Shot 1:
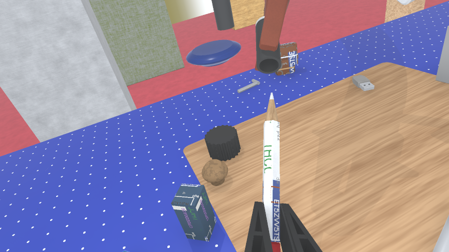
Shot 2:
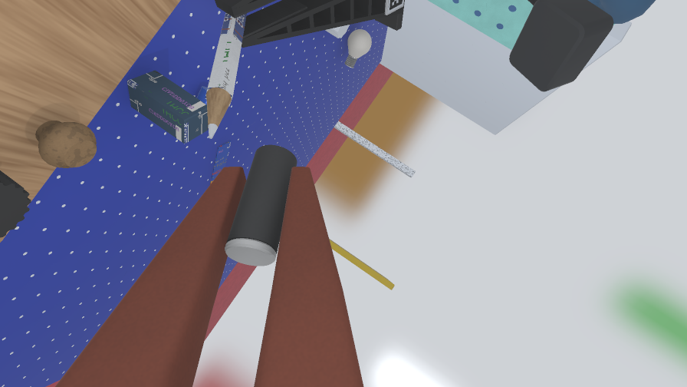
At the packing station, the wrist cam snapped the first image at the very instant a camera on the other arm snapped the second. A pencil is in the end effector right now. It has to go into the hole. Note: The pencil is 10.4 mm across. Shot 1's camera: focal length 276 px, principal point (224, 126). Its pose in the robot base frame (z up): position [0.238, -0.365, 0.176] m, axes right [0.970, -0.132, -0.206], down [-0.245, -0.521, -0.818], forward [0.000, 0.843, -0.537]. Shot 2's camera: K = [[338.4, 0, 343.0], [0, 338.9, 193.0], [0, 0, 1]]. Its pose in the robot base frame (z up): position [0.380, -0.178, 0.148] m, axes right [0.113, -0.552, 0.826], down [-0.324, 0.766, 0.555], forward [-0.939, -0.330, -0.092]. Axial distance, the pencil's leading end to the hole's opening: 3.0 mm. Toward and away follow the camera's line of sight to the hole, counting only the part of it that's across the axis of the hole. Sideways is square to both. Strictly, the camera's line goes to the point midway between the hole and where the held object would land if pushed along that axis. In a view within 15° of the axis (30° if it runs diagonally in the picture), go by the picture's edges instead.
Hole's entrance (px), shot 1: (268, 65)
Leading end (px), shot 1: (271, 92)
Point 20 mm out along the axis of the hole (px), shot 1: (270, 92)
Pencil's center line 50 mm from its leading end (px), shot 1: (271, 168)
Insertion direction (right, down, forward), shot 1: [0.04, -0.86, 0.50]
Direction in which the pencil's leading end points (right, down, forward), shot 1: [0.06, -0.94, 0.34]
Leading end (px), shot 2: (210, 137)
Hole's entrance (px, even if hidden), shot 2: (276, 159)
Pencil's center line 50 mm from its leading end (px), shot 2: (228, 53)
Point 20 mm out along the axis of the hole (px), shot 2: (287, 118)
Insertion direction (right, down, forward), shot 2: [-0.10, 0.82, -0.56]
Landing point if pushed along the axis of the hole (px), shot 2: (207, 144)
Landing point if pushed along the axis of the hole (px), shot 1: (271, 89)
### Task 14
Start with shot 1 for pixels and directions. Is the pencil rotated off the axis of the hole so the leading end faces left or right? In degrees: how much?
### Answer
Right, 3°
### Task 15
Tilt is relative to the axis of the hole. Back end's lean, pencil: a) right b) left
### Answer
b
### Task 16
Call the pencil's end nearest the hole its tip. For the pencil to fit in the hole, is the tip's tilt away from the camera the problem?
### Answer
No
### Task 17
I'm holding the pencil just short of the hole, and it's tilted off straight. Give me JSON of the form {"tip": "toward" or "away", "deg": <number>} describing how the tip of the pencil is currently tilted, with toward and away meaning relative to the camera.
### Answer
{"tip": "toward", "deg": 10}
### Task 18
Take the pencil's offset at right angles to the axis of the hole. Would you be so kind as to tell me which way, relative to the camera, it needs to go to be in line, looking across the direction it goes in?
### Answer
Toward the camera
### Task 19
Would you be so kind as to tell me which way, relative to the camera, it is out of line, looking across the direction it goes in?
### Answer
Away from the camera
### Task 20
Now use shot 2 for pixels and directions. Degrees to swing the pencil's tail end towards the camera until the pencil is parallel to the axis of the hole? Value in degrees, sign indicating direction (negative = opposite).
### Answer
6
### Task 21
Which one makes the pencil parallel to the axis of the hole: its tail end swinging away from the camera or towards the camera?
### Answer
Towards
